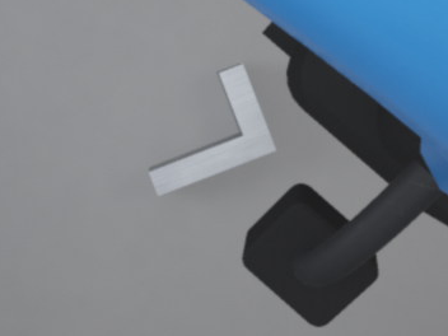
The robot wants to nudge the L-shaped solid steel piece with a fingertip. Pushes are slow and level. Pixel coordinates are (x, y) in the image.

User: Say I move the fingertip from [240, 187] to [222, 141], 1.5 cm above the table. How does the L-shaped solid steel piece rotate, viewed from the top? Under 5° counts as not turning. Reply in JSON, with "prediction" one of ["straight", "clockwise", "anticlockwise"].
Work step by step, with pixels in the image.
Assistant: In the image, it goes mostly up.
The center of mass is at [221, 138].
The push's line passes through the center of mass.
Pushing up, through the center of mass, slides it with almost no turn.
Answer: {"prediction": "straight"}
